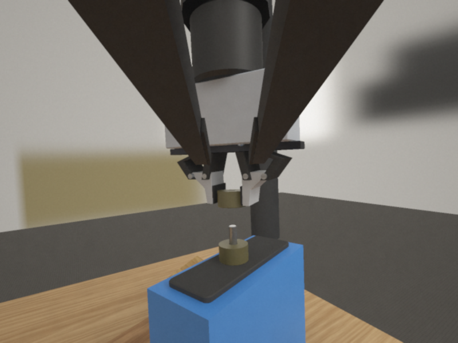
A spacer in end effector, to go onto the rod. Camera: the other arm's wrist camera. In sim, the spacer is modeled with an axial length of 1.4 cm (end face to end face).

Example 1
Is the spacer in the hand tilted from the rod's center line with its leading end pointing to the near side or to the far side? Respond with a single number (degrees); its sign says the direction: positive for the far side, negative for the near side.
-3
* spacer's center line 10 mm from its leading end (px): (231, 194)

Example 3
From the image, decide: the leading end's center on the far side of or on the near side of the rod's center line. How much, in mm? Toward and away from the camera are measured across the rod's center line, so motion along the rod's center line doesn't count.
Unclear from this view: somewhere between 0 mm and 13 mm to the far side. I'd look again from closer, or from another side.
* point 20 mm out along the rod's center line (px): (231, 202)
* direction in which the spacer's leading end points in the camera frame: [0.03, 1.00, 0.00]
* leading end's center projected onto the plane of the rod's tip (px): (232, 223)
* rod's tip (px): (232, 225)
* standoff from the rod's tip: 16 mm
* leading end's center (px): (232, 206)
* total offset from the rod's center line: 7 mm
